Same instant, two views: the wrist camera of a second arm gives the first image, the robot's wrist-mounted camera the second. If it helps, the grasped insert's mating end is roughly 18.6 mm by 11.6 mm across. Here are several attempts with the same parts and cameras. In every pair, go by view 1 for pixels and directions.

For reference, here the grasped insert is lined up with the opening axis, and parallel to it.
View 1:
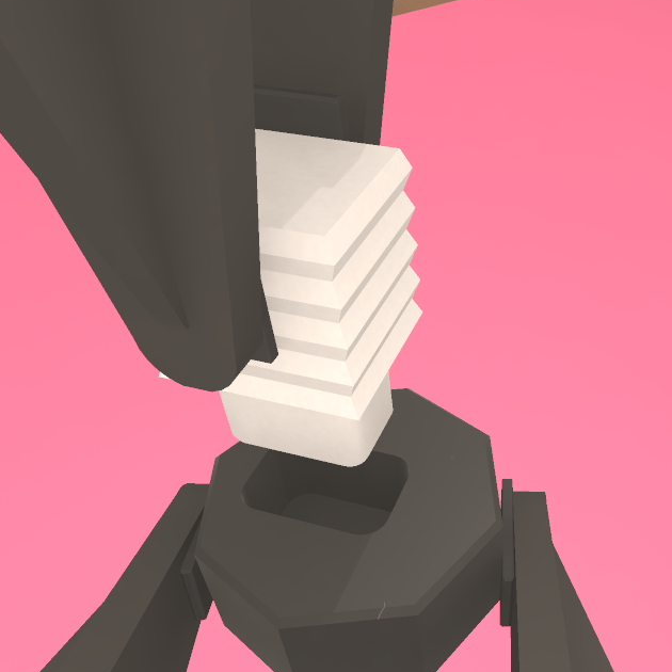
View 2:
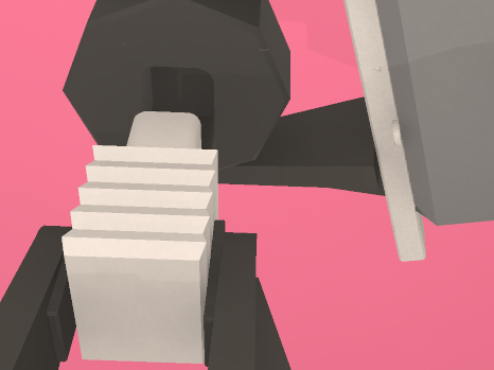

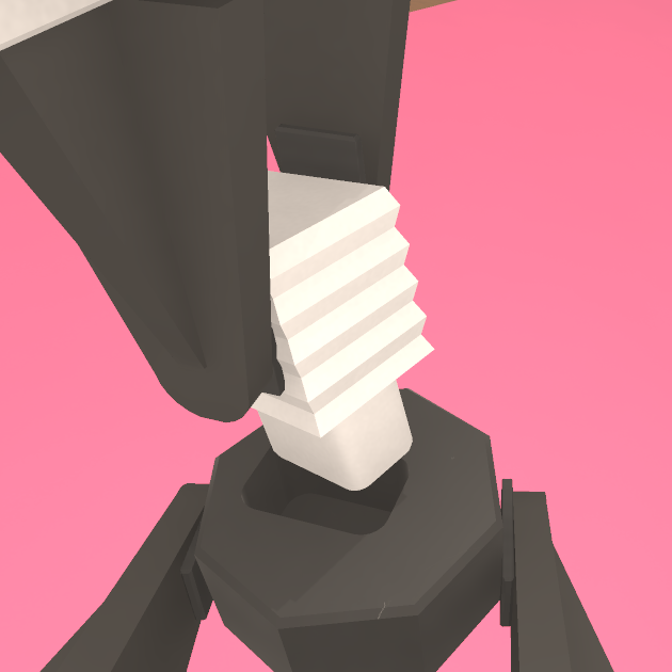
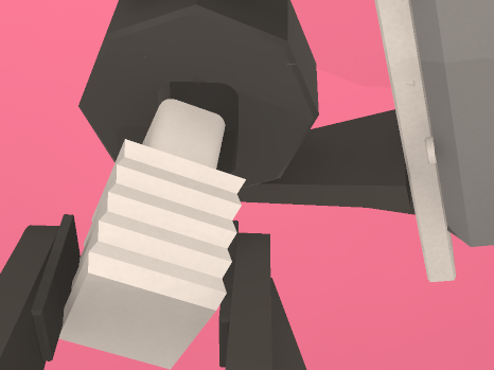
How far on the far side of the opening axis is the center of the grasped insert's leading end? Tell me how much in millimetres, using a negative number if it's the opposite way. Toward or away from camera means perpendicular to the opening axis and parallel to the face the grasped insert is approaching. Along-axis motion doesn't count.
+1.3
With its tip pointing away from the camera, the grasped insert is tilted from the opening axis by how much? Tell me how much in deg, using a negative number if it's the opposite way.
-10
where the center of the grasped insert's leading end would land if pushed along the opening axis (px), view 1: (347, 469)
